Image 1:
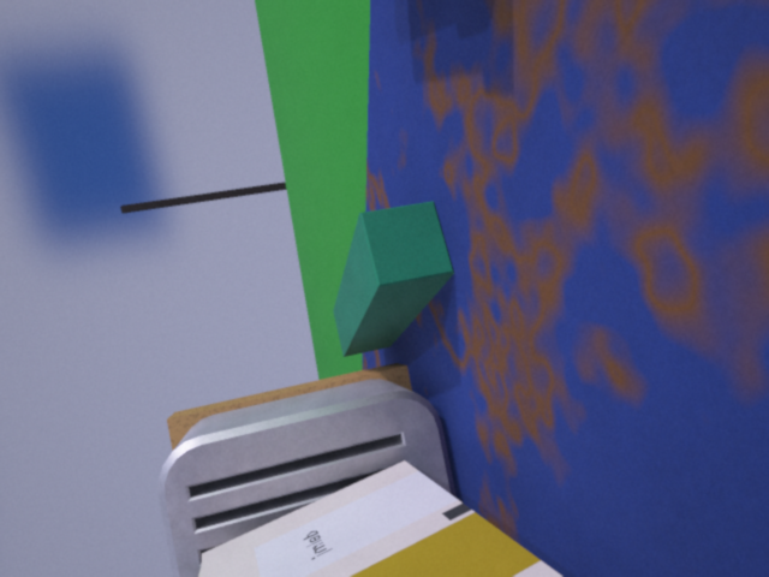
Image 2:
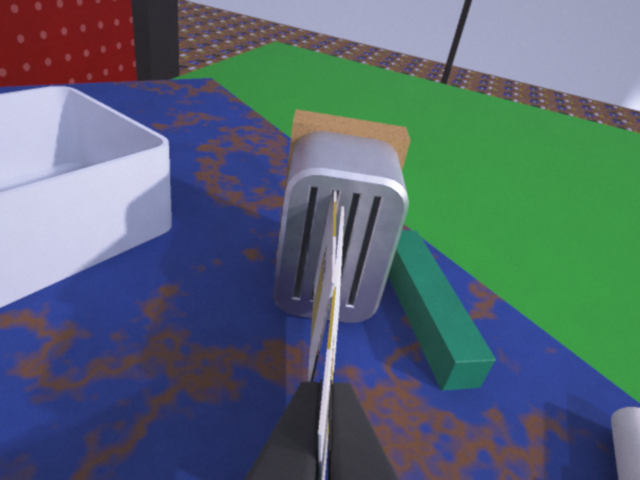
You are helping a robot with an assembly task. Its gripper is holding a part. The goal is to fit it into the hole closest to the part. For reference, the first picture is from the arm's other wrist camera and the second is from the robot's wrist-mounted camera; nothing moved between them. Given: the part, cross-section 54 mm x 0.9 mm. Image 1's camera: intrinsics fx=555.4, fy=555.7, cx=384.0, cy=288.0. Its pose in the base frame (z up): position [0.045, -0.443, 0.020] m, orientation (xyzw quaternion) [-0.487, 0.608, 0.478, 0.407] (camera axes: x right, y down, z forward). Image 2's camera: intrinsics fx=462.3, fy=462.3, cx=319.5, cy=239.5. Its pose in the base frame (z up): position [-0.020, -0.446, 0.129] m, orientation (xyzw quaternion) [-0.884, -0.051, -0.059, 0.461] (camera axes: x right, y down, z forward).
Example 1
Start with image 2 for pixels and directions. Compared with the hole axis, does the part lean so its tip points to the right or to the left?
Right

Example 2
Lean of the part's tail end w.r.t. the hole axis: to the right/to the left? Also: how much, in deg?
Left, 3.6°

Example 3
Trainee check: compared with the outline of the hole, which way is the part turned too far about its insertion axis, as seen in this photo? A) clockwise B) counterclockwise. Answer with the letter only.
B

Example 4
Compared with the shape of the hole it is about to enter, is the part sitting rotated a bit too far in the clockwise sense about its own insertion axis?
No

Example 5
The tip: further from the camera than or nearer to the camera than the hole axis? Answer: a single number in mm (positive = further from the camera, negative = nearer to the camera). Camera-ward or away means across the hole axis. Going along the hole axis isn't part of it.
0

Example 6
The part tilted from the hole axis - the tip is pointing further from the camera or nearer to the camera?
Nearer

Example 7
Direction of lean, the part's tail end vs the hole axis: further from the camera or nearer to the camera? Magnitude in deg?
Further, 5.3°
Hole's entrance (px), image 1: [306, 495]
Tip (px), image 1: [309, 505]
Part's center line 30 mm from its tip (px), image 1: [336, 554]
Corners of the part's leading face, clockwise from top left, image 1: [207, 550], [399, 462], [400, 465], [208, 554]
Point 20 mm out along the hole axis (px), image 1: [311, 521]
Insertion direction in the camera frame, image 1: [-0.20, 0.07, 0.98]
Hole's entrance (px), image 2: [343, 253]
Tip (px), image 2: [340, 260]
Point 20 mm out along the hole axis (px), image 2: [343, 285]
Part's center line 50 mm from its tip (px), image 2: [330, 367]
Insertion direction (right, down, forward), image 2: [0.04, -0.57, 0.82]
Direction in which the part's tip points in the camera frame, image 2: [0.10, -0.64, 0.76]
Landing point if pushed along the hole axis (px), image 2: [340, 253]
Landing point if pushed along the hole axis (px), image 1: [308, 500]

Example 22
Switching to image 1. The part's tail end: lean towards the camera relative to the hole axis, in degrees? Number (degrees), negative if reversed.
-2.8

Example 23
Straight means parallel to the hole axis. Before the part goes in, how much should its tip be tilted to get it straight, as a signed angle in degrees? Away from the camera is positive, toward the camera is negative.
+2.8°
